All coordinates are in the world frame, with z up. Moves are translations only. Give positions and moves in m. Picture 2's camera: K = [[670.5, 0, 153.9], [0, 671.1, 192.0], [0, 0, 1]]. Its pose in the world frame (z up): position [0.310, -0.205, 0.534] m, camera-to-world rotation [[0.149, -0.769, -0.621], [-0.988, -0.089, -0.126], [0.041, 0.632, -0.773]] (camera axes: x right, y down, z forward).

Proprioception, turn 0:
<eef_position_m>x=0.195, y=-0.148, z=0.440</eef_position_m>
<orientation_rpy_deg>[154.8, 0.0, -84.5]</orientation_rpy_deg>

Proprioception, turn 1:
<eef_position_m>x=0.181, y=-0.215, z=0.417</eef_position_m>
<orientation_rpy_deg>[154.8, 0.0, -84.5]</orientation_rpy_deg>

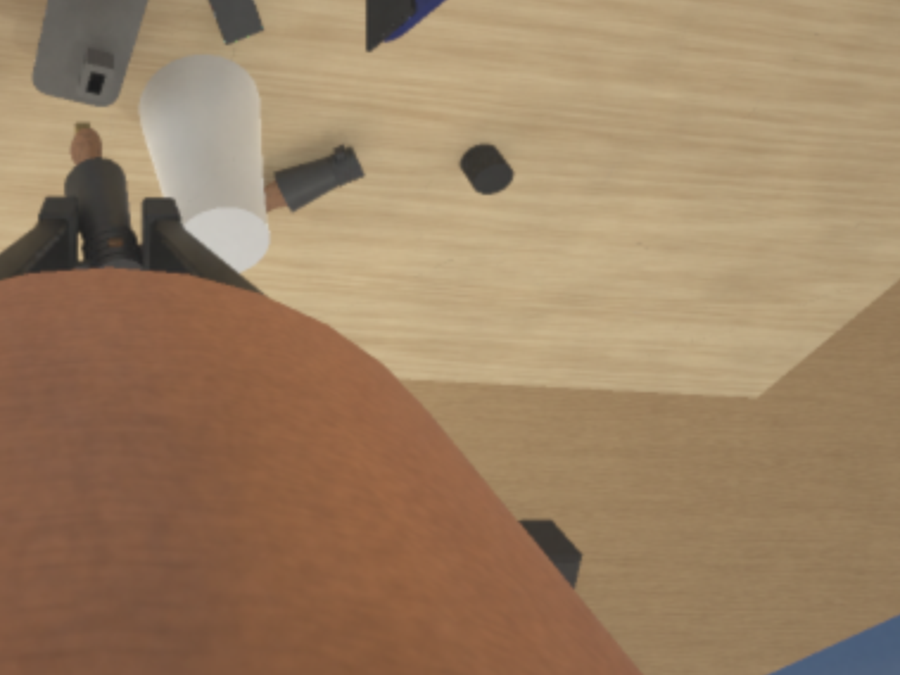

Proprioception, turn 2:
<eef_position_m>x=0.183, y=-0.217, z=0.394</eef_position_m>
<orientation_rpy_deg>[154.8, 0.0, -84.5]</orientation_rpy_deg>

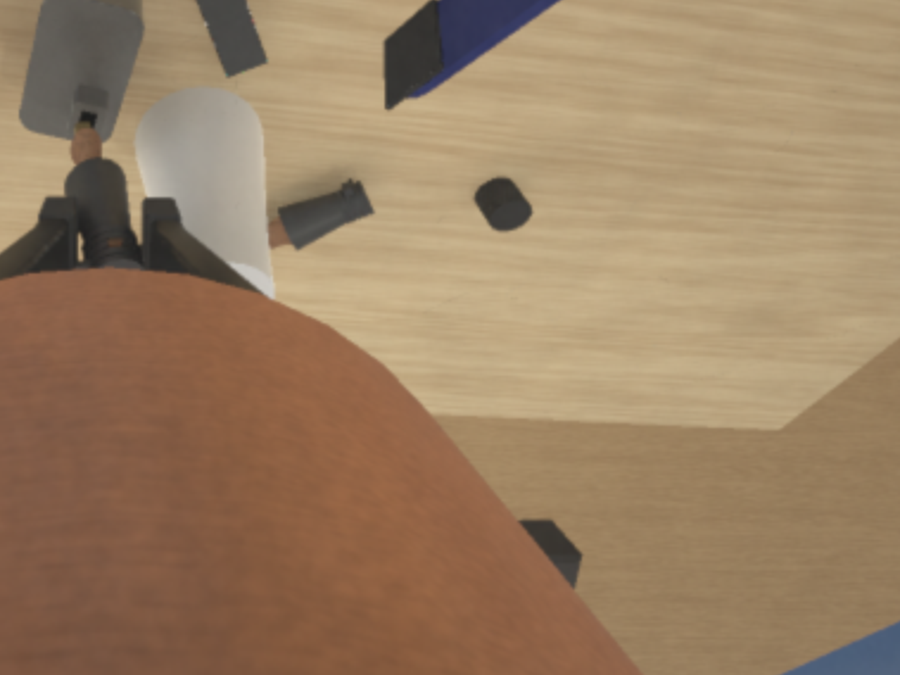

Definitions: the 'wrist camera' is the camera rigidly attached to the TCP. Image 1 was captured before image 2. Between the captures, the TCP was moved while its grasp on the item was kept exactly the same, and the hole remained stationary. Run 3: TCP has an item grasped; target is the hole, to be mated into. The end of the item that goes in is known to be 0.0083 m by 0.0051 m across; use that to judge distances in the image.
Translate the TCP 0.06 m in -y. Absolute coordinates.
x=0.183, y=-0.277, z=0.394
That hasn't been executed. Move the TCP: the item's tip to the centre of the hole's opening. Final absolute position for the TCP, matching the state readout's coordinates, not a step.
x=0.182, y=-0.218, z=0.387
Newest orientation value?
[154.8, 0.0, -84.5]
